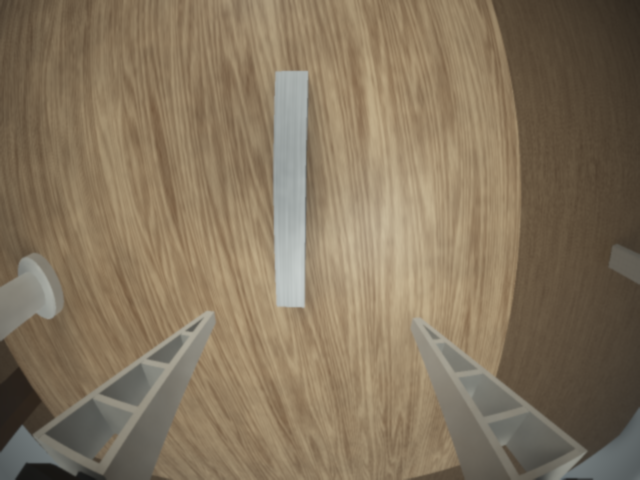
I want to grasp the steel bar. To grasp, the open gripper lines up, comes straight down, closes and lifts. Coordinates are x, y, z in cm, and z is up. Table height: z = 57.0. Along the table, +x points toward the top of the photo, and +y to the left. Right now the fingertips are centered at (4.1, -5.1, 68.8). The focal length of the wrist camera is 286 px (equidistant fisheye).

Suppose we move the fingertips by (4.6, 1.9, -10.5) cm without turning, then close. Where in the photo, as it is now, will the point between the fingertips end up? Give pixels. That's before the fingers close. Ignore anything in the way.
(290, 192)

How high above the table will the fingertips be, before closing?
1.3 cm

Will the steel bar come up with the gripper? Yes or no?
Yes

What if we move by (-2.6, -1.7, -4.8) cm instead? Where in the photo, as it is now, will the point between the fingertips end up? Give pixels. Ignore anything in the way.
(340, 315)

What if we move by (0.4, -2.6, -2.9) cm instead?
(360, 286)
